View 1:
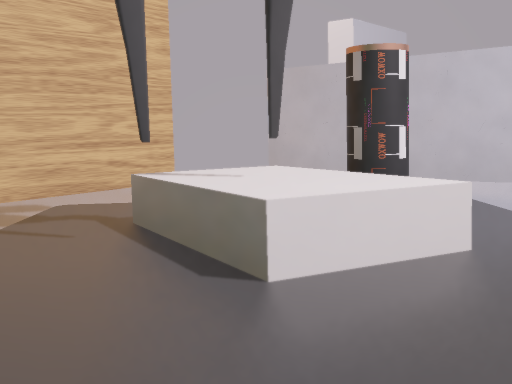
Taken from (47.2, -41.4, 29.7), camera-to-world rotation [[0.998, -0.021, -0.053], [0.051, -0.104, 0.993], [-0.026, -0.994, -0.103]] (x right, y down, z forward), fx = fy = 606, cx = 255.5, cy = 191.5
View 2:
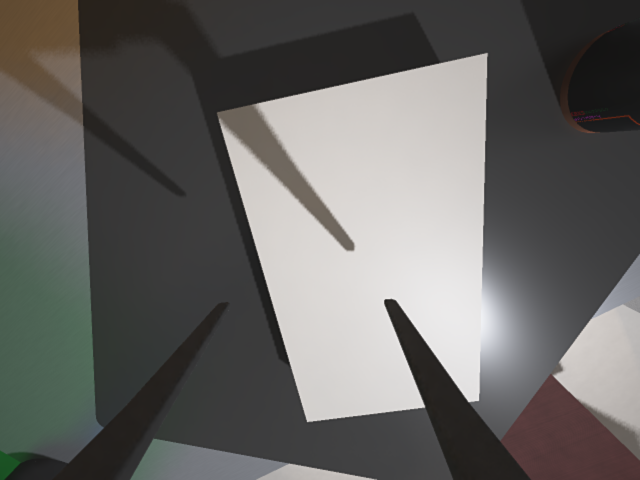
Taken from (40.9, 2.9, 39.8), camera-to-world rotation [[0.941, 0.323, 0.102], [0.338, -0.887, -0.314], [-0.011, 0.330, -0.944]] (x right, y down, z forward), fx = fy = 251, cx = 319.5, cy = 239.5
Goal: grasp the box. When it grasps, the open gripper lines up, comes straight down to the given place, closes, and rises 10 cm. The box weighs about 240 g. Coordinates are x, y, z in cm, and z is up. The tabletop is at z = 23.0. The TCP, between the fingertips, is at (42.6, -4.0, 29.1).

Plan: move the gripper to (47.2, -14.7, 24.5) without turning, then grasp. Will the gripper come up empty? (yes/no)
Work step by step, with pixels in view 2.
Open fingertips: (274, 395) and (367, 394)
Their height above the table: 1.5 cm
Way in: clear.
The fingers overlap it by 2.1 cm from their tips.
They only catch its edge, so the first finger pushes it aside.
Answer: yes
